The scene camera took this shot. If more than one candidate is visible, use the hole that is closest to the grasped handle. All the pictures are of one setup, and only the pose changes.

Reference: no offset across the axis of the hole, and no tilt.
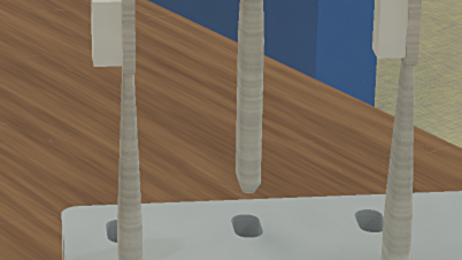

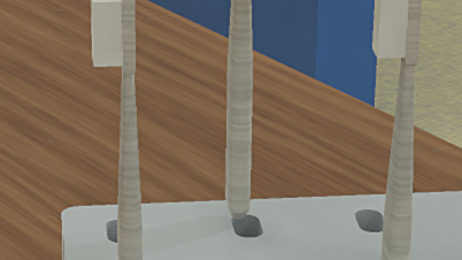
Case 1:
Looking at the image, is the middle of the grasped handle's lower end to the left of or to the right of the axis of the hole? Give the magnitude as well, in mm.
4 mm left
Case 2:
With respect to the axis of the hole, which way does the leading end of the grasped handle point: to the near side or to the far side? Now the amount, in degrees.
0°
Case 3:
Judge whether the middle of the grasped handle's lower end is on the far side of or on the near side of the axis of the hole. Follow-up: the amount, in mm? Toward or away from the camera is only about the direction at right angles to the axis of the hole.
5 mm to the far side
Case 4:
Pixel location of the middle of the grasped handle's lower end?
(237, 212)
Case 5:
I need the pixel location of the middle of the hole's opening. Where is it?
(247, 225)
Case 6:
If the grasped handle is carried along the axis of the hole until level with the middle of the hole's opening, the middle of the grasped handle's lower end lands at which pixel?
(237, 219)
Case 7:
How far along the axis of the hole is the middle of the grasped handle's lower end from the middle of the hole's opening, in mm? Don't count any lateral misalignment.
3 mm

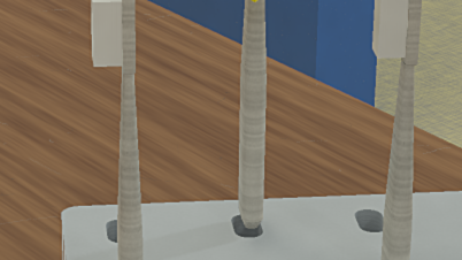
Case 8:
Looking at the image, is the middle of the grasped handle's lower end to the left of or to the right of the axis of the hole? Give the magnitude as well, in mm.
1 mm right
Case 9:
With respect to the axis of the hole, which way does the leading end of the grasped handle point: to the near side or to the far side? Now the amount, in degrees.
0°
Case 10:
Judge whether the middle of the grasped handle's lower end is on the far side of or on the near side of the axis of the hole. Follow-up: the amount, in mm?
0 mm
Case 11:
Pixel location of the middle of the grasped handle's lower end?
(250, 222)
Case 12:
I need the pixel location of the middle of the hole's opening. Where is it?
(247, 225)
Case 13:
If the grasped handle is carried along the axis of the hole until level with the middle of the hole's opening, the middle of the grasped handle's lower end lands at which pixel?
(250, 226)
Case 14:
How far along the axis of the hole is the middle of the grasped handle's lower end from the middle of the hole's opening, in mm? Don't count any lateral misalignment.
1 mm

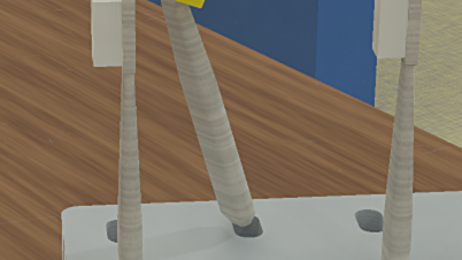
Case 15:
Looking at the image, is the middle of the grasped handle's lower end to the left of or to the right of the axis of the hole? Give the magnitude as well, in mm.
2 mm left
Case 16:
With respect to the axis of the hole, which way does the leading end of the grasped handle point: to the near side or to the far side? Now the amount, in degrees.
2° to the far side
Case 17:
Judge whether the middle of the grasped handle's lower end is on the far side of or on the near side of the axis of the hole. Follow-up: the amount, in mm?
3 mm to the near side
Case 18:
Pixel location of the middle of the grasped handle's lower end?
(240, 220)
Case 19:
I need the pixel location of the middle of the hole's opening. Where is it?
(247, 225)
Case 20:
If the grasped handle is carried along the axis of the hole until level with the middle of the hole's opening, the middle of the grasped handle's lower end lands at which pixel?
(240, 229)
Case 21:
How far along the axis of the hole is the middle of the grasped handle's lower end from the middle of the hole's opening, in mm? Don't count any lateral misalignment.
3 mm

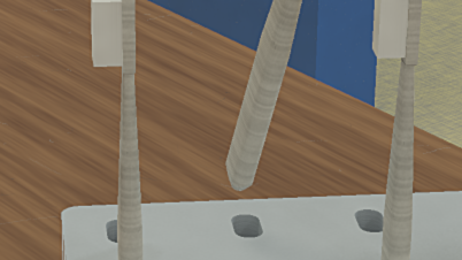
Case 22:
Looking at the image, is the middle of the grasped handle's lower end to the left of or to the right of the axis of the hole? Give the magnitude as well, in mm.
4 mm left
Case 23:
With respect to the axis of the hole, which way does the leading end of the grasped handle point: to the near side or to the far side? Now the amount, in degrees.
8° to the far side
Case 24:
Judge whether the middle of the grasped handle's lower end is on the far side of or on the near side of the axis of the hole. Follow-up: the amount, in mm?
2 mm to the near side
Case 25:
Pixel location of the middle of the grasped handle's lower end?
(236, 182)
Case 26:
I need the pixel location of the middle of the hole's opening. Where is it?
(247, 225)
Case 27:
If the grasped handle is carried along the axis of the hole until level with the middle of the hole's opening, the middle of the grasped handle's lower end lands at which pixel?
(235, 227)
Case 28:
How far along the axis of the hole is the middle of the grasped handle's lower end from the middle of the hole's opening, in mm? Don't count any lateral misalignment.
18 mm

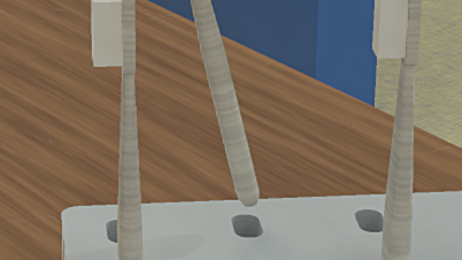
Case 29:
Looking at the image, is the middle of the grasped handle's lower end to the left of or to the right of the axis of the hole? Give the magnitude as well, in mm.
1 mm right
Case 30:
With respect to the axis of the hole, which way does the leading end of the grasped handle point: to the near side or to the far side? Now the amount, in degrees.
4° to the near side
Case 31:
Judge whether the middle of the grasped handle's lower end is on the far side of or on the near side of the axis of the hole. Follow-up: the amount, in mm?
2 mm to the near side
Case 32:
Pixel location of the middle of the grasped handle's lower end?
(249, 201)
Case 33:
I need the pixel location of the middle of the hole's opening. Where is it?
(247, 225)
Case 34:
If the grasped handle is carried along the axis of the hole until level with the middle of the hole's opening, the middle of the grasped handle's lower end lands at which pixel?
(249, 228)
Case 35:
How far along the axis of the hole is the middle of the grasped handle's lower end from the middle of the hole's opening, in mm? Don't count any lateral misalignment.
11 mm

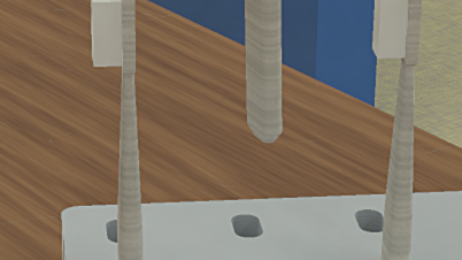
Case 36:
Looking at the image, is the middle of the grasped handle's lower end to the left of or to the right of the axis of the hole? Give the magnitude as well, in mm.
5 mm right
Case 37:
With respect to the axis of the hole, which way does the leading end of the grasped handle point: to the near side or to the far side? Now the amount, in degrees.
3° to the far side
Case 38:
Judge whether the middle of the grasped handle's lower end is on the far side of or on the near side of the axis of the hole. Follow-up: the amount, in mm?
1 mm to the far side
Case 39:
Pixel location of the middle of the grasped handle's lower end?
(264, 136)
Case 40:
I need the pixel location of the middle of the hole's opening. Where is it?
(247, 225)
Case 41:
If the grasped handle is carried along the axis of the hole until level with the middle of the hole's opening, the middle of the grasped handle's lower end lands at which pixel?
(262, 225)
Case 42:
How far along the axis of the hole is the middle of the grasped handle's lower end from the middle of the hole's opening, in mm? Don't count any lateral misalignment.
34 mm

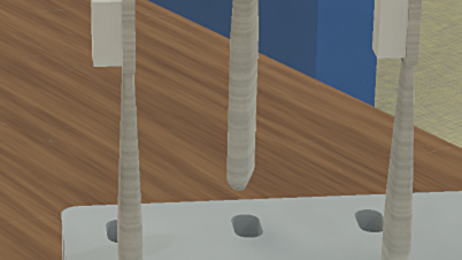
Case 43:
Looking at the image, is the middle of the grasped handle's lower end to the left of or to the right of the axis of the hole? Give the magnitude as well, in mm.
3 mm left
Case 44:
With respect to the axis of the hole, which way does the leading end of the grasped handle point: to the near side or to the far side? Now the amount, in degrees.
2° to the far side
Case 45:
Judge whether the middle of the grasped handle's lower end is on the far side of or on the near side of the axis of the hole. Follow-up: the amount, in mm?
3 mm to the far side
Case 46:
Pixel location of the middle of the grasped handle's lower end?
(240, 184)
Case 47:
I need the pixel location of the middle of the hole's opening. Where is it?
(247, 225)
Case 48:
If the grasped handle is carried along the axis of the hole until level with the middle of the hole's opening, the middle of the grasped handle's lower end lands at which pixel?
(239, 222)
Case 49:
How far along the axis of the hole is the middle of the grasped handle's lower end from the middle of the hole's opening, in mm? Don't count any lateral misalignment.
15 mm
